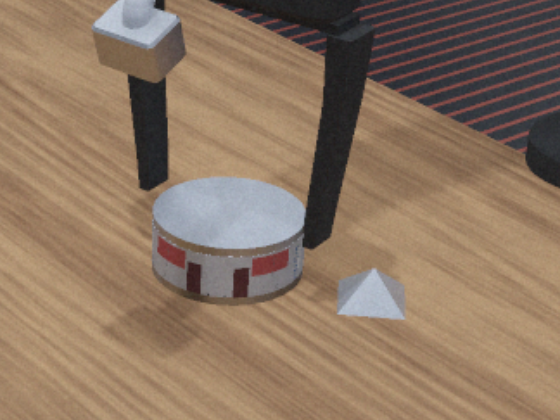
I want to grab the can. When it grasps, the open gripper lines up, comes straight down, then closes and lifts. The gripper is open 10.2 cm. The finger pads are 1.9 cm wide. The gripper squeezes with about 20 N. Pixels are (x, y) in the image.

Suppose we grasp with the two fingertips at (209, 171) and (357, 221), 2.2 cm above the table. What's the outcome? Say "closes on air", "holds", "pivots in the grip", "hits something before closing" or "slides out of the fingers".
closes on air
